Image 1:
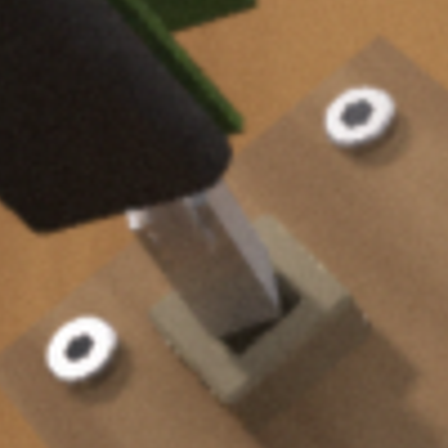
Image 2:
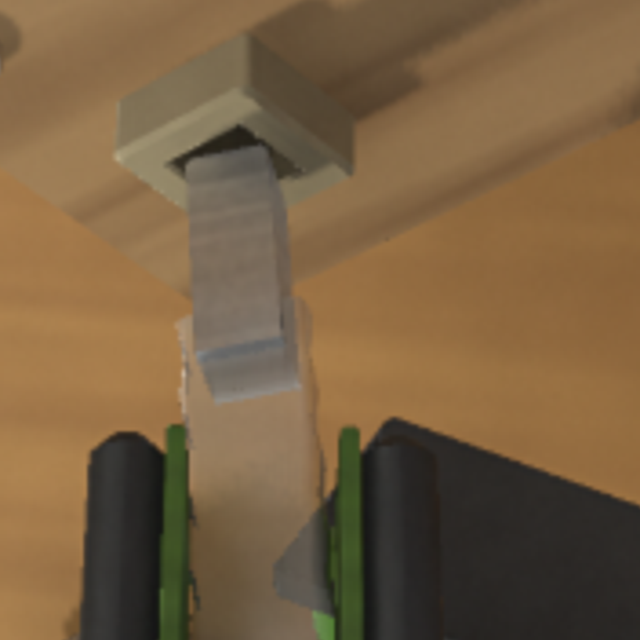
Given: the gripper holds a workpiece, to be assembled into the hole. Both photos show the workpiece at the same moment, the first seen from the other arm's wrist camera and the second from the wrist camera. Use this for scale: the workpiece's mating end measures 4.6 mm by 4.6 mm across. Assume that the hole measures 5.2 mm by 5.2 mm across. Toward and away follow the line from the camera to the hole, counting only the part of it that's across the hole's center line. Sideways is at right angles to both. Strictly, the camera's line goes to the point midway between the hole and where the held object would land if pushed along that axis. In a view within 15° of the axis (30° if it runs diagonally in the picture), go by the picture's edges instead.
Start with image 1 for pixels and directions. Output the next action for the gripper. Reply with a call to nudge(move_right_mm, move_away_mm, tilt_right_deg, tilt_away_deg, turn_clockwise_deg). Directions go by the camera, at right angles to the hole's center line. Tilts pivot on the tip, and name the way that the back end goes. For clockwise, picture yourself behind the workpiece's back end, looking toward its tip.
nudge(0.0, 0.1, -1, 5, -26)

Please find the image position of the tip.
[243, 300]

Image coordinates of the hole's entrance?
[245, 303]

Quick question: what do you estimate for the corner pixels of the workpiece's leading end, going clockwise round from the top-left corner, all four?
[209, 284], [268, 264], [279, 316], [218, 336]

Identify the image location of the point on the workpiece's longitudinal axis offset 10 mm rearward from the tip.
[184, 213]

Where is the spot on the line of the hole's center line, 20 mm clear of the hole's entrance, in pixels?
[101, 101]

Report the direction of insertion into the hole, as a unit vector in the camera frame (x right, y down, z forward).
[0.36, 0.54, 0.76]

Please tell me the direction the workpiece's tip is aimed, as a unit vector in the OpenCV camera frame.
[0.30, 0.50, 0.81]

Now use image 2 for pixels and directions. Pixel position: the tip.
[235, 174]

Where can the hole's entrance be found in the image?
[234, 169]

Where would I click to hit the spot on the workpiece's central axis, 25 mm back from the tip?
[261, 573]

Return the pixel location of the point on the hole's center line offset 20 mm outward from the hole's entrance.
[229, 491]

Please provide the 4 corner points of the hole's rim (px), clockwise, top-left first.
[168, 164], [240, 127], [300, 173], [229, 209]

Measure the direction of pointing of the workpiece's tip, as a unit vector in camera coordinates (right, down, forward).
[-0.05, -0.65, 0.76]

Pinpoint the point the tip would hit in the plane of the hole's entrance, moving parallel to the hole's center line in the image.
[235, 168]

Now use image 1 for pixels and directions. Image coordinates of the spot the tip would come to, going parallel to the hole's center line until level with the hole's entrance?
[246, 303]

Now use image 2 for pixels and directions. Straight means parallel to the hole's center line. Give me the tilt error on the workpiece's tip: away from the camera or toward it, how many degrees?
Away from the camera, 3°
